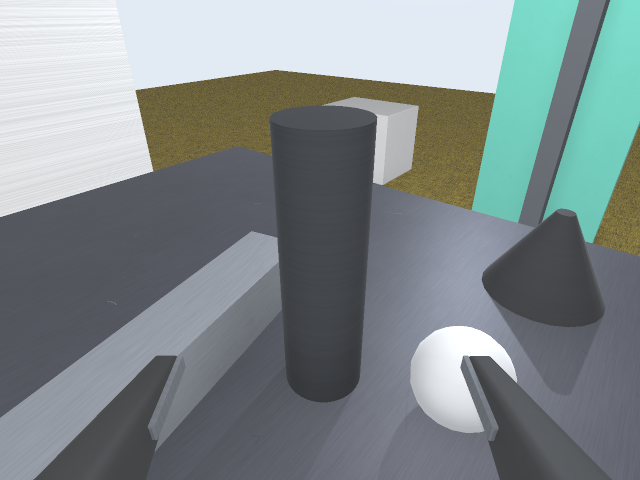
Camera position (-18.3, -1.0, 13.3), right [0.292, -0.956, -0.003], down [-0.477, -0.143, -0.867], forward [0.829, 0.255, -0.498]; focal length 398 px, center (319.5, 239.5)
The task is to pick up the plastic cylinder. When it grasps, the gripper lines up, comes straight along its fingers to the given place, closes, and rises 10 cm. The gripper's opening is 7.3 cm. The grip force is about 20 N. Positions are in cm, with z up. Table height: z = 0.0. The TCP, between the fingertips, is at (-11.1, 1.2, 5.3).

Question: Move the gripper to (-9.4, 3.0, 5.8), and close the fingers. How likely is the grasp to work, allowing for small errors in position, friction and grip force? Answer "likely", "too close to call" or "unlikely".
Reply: unlikely

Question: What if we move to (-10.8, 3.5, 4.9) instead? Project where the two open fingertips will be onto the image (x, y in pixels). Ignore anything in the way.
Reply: (122, 345) and (373, 345)

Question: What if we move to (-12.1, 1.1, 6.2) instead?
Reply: (157, 367) and (472, 368)

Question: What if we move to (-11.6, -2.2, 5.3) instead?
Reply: (299, 407) and (614, 408)

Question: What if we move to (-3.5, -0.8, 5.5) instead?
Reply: (332, 234) and (512, 234)

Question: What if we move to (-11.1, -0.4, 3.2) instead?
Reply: (245, 427) and (506, 428)

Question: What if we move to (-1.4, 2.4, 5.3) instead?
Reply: (279, 206) and (434, 206)

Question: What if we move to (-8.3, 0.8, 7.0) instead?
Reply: (241, 256) and (485, 256)

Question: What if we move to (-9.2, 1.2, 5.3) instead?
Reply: (220, 315) and (461, 315)
